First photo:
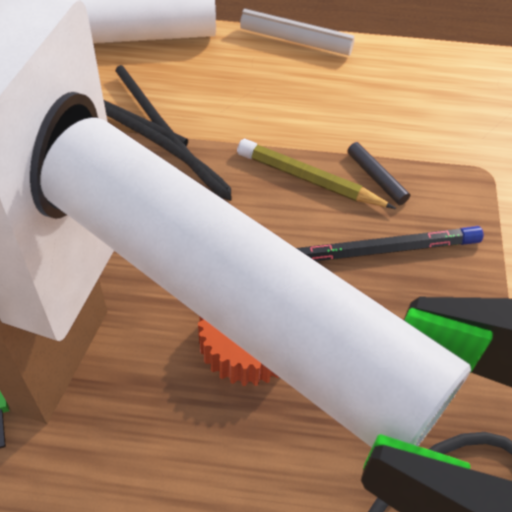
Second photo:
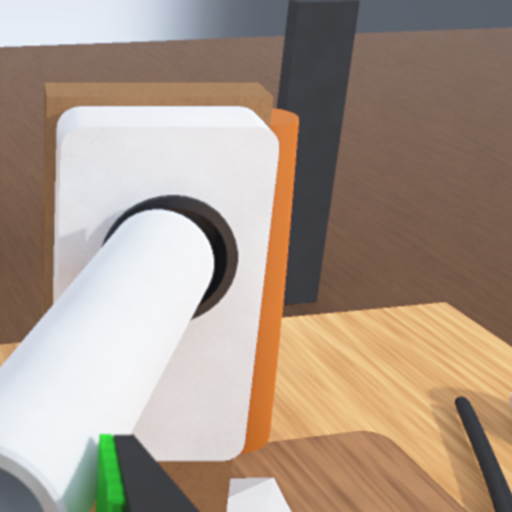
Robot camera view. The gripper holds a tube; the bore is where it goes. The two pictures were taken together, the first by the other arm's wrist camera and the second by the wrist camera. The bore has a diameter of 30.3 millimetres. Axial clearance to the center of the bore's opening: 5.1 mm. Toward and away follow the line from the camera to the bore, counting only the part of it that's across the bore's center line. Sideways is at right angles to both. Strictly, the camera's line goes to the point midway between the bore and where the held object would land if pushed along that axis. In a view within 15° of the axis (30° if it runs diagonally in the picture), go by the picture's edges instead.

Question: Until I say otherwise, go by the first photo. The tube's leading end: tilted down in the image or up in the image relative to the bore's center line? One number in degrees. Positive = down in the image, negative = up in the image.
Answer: -16.5

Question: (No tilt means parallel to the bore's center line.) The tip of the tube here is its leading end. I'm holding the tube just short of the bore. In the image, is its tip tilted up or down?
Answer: Up

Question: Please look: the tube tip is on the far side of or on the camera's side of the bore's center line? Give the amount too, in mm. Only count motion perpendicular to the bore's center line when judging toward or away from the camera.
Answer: Camera's side, 4 mm

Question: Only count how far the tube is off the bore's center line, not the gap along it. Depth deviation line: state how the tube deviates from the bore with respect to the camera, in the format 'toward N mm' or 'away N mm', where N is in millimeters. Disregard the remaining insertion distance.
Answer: toward 4 mm

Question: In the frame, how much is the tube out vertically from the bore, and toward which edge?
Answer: 1 mm, toward the bottom edge

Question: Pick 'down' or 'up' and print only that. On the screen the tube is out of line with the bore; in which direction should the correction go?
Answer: up

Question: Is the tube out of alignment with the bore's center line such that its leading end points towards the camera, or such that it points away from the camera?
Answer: Away

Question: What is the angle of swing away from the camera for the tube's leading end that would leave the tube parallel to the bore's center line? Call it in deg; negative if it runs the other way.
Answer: -14.3

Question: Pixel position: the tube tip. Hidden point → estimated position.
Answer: (79, 162)

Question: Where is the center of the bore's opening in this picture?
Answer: (70, 157)

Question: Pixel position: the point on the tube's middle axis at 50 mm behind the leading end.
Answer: (214, 259)

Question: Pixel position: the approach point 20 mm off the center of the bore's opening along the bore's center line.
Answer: (135, 175)

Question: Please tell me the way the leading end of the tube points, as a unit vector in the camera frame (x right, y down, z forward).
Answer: [-0.75, -0.55, 0.37]

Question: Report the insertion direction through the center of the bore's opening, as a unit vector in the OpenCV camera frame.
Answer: [-0.94, -0.28, 0.19]

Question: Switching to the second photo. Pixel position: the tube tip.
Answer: (160, 260)

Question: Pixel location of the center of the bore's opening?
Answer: (169, 263)

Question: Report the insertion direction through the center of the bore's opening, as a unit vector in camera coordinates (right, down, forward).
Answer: [0.00, -0.41, 0.91]

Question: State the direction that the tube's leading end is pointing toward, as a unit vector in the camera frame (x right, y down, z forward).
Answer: [0.37, -0.38, 0.85]

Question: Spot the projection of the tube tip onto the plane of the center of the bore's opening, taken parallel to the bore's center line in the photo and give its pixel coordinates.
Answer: (157, 253)

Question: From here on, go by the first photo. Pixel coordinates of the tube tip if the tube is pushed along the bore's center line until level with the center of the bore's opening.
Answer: (63, 158)

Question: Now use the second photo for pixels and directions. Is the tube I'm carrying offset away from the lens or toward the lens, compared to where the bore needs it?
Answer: It's offset toward the lens.

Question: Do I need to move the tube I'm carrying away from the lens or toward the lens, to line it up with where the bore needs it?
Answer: I need to move it away from the lens.
